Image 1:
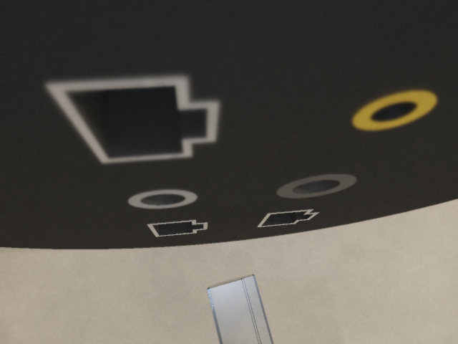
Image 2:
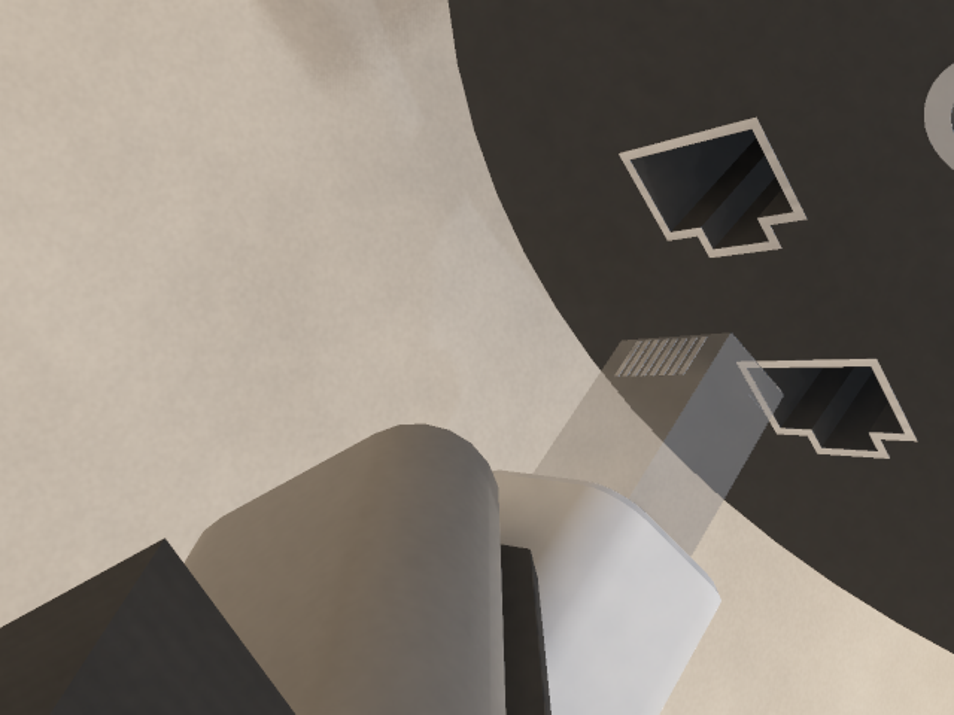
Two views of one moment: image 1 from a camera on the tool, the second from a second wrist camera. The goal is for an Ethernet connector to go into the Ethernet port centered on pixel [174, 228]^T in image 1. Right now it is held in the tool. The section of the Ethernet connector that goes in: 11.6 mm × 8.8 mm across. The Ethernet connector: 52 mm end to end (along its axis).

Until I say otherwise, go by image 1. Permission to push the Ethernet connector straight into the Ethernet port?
Not yet. Tilt the Ethernet connector's rear end 9° left and 3° towards the camera, pivoting on its tip. Roll it 4° clockwise, as seen from its rear end. Move the Ethernet connector 8.9 mm left and 1.3 mm away from the camera. Then slide it straight in.
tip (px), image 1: (224, 281)
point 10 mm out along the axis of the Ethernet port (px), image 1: (177, 281)
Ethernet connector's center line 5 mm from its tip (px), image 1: (232, 309)
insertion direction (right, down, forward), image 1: [-0.11, -0.94, 0.34]
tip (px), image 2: (700, 363)
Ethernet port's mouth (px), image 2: (708, 184)
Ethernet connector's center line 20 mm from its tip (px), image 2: (559, 590)
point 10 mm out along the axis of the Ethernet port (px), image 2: (637, 261)
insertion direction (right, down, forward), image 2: [0.62, -0.64, 0.46]
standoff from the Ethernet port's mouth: 11.0 mm
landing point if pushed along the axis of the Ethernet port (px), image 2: (771, 274)
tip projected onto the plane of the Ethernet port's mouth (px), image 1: (219, 223)
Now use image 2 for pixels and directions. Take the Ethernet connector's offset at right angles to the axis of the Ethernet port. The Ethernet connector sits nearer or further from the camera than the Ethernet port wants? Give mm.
Further, 3.5 mm.
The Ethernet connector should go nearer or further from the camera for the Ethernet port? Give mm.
Nearer, 3.5 mm.
